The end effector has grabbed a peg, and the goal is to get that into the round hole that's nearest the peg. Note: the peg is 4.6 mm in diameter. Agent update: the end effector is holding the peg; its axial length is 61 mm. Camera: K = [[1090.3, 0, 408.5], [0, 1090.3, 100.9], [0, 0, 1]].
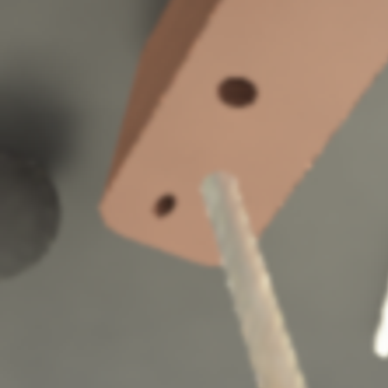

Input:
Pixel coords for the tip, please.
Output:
(218, 185)

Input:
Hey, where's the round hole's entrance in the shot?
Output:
(237, 92)

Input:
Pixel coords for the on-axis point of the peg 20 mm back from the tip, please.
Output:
(248, 281)

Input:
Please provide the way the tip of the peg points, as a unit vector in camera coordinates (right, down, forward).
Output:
[-0.32, -0.51, 0.80]

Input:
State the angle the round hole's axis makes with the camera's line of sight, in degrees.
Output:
39

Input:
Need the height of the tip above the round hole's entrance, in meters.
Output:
0.0230

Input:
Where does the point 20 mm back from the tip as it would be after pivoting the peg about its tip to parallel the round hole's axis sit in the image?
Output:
(201, 301)

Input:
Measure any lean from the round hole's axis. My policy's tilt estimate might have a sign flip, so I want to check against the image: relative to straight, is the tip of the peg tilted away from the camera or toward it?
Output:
The tip is tilted away from the camera.

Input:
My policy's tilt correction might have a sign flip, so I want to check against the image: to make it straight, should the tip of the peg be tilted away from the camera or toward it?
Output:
The tip should be tilted toward the camera.

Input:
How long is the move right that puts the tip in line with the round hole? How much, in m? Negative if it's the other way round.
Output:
0.0007

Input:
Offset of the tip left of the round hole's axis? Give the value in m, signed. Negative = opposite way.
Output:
0.0007

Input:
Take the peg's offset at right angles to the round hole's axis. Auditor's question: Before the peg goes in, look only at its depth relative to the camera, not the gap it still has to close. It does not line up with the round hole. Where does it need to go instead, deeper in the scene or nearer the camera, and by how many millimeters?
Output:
Deeper in the scene, 2.3 mm

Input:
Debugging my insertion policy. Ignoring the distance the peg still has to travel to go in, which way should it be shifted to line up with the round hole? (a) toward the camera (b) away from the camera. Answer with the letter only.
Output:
b

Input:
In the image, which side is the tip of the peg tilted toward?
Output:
Left

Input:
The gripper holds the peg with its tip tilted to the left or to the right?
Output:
The tip is tilted to the left.

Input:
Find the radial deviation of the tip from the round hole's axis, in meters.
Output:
0.0024
